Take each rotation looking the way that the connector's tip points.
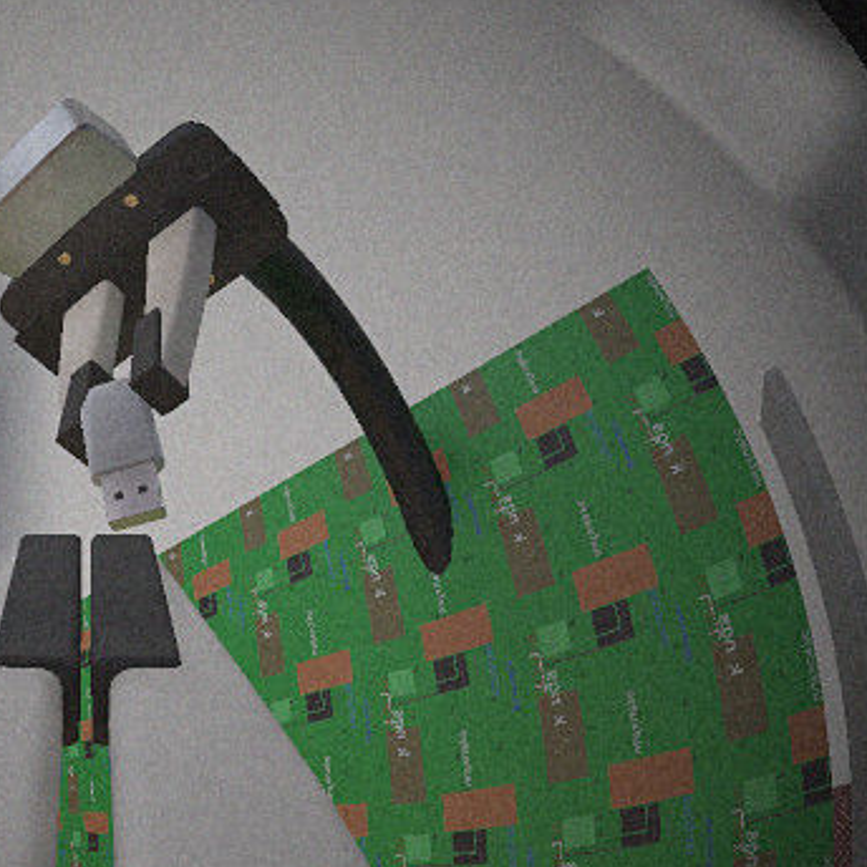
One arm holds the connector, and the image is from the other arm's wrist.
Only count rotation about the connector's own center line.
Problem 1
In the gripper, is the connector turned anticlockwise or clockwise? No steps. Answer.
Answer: Anticlockwise
